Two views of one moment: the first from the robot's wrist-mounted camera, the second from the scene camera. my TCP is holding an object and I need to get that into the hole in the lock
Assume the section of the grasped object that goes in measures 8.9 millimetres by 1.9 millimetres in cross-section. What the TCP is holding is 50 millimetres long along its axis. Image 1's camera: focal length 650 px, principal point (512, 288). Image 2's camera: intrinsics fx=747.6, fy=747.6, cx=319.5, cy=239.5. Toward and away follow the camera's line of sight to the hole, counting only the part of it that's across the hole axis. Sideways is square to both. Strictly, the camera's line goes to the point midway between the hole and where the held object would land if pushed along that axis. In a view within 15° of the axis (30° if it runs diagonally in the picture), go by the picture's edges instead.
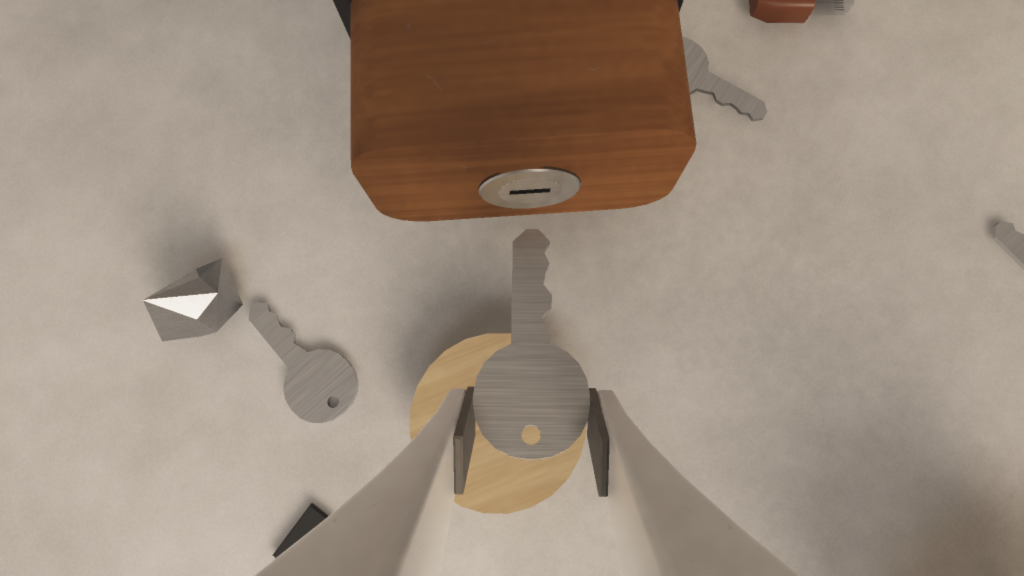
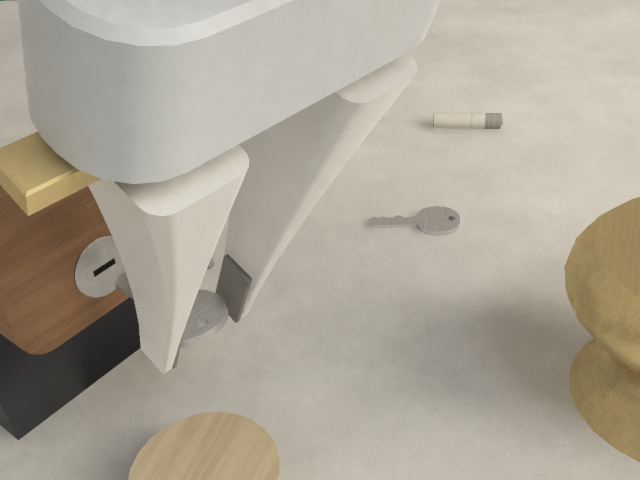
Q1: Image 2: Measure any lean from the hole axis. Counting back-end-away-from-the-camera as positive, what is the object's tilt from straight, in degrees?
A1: -6 degrees
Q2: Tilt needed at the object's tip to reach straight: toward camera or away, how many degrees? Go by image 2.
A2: Toward, 6°
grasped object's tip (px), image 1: (532, 230)
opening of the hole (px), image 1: (529, 191)
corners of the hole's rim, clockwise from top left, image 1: (509, 190), (550, 187), (550, 192), (509, 194)
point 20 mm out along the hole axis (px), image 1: (535, 275)
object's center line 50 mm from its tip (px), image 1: (530, 457)
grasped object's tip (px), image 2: (121, 276)
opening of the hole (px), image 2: (104, 267)
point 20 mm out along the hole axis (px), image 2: (140, 287)
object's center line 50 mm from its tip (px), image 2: (212, 331)
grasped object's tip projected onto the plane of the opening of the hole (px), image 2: (104, 267)
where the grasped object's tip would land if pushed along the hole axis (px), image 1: (529, 191)
